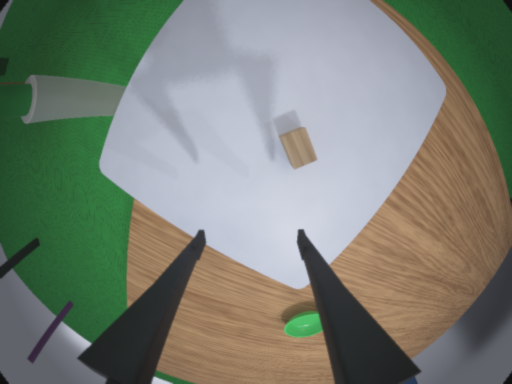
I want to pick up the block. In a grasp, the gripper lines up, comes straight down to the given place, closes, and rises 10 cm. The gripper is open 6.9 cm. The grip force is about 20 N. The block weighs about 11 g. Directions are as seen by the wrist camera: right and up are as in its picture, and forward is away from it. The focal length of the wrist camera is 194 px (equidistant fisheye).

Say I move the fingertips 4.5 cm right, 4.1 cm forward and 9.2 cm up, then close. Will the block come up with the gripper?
Yes.

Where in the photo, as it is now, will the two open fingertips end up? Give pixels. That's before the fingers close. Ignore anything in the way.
(262, 132) and (330, 133)
